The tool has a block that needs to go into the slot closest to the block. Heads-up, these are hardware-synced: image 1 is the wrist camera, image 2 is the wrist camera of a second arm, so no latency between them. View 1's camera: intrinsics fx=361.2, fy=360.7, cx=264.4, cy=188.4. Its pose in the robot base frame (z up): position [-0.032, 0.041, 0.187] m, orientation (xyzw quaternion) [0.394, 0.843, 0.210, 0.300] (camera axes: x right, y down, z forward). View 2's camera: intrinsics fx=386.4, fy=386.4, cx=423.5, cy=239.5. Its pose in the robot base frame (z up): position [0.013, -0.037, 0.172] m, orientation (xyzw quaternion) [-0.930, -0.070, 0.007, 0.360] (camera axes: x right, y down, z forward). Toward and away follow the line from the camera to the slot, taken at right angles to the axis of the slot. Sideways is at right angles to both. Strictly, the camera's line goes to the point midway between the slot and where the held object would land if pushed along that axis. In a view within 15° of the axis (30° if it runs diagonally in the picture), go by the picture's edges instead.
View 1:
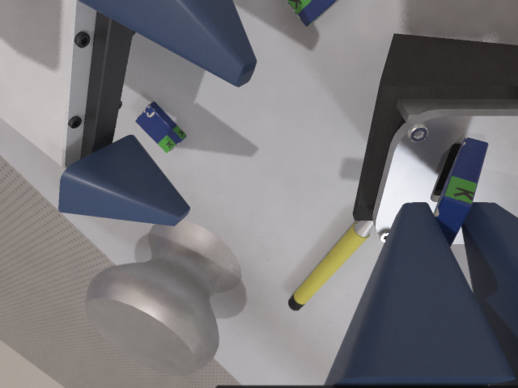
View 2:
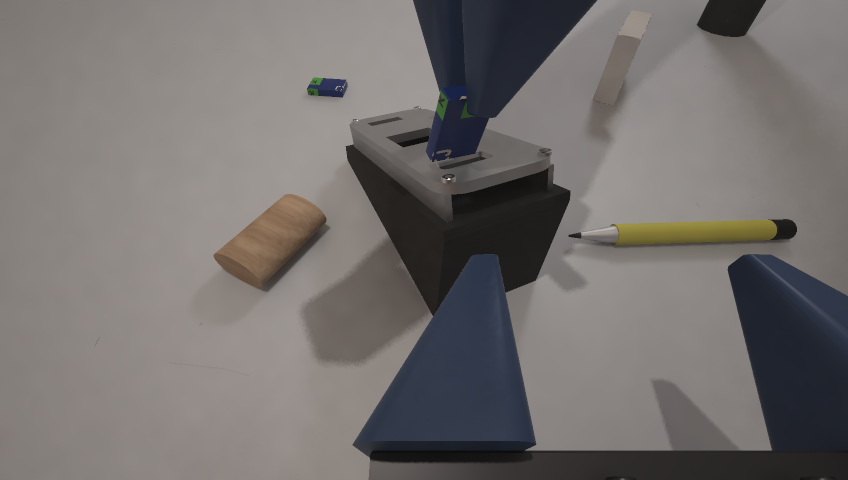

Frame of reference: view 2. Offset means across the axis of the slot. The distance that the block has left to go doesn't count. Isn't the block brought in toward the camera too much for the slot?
Yes
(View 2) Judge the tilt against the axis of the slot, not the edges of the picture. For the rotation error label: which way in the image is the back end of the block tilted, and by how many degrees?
Right, 17.1°
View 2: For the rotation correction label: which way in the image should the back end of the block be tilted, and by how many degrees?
Left, 17.1°
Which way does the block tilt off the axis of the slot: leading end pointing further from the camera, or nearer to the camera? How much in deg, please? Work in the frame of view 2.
27.3° further
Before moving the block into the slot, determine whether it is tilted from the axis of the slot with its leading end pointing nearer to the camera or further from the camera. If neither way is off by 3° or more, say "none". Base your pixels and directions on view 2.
Further
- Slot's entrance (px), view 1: (455, 174)
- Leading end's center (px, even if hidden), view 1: (464, 166)
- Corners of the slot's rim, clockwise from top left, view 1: (454, 146), (478, 146), (455, 198), (434, 198)
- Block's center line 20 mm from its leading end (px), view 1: (452, 204)
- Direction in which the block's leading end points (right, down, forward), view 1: [0.52, -0.58, 0.62]
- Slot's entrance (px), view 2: (463, 160)
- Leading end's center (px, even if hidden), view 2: (450, 153)
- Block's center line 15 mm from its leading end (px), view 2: (459, 125)
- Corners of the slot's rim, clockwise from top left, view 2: (437, 163), (480, 152), (490, 156), (445, 168)
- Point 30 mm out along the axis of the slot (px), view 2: (459, 87)
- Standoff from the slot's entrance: 4.9 mm
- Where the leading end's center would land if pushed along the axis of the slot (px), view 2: (451, 164)
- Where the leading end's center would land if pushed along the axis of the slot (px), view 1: (458, 157)
